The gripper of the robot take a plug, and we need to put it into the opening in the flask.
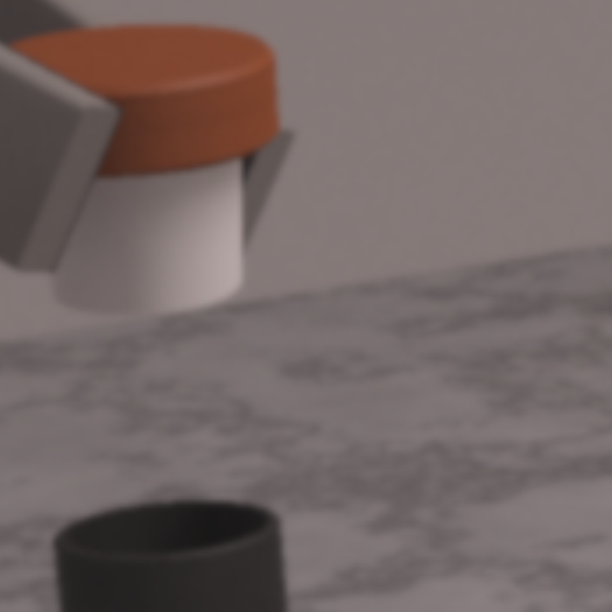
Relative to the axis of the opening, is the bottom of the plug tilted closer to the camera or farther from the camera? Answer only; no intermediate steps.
farther

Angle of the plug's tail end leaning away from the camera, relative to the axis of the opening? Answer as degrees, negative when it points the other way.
-7
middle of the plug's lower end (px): [146, 286]
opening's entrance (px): [167, 527]
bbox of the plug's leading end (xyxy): [51, 259, 240, 315]
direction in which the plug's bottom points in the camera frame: [0.02, 0.94, 0.35]
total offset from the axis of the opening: 0.1 mm
